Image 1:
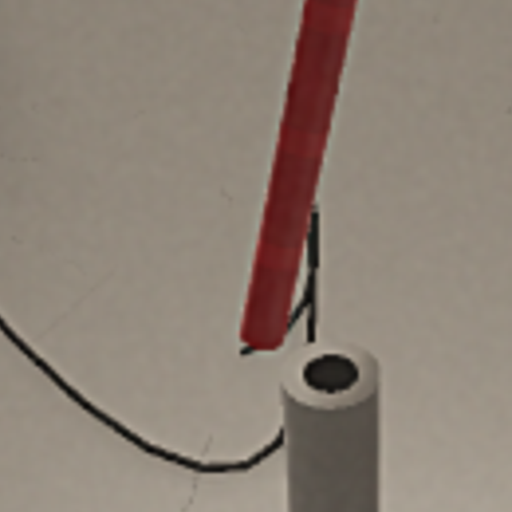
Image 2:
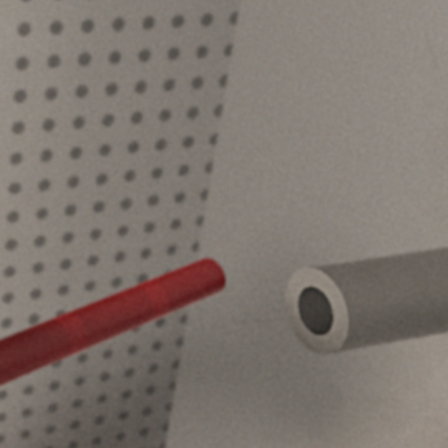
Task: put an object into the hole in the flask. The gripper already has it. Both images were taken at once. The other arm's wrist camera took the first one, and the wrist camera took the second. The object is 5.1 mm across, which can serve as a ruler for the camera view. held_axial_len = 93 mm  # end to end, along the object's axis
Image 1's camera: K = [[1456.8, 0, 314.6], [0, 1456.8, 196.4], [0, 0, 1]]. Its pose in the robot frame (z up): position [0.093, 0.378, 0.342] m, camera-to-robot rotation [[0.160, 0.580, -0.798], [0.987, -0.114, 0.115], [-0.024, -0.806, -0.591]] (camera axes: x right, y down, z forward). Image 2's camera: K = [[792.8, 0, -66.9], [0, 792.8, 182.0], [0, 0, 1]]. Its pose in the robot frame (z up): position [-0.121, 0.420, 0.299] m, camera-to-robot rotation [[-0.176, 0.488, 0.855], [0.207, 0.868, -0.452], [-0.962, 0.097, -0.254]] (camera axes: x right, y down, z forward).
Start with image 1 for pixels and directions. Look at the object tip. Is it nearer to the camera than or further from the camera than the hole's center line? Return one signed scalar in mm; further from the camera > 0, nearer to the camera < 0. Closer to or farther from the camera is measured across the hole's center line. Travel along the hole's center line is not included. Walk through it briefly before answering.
Image 1: tip at (261, 337), hole at (330, 373)
Image 2: tip at (211, 275), hole at (315, 310)
Let g be the gap along the axis, d the offset away from image 1's camera, and s the offset to the right in image 1
s ≈ -7.7 mm
In image 1 it looks 4.1 mm out along the axis: 0.73 g + 0.68 d + 0.02 s = 4.1
In image 2 it looks 11.6 mm out along the axis: 0.78 g - 0.62 d - 0.08 s = 11.6
Solving: g = 10.3 mm, d = -4.8 mm
Final answer: -4.8

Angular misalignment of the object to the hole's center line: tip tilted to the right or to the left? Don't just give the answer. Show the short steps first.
Tip at (261, 337)
30 mm back along its center line: (312, 91)
If it were straight, that would be at (247, 106)
The difference has a component of 65.0 px to the right
At about 10.13 px/mm, that's 65.0 / 10.13 = 6.4 mm
Its tail end leans asin(6.4 / 30) = 12° that way, so its tip points to the left
Final answer: left

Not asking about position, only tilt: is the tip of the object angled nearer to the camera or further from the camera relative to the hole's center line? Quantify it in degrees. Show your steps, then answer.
If it were straight, the object would be seen about 48° from end-on
It's seen about 56° from end-on
Its tail end leans 56 - 48 = 8° further from the camera, so its tip points nearer to the camera
Final answer: 8° nearer

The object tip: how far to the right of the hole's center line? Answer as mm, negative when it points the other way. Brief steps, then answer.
Tip at (261, 337), hole at (330, 373)
Gap along the axis ≈ 10.4 mm
Pushed straight in, it lands at (265, 405)
Its miss has a component of 66.4 px to the left
Scale that way ≈ 8.68 px/mm
Offset = 66.4 / 8.68 = 7.6 mm
Final answer: -7.6
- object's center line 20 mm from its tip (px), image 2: (99, 321)
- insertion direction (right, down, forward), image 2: [0.96, -0.10, 0.25]
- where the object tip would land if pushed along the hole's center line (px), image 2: (275, 266)

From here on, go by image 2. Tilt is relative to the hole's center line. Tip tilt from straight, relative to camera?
9° away from the camera.

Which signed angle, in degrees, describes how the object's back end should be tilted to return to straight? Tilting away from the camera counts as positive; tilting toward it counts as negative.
+9°
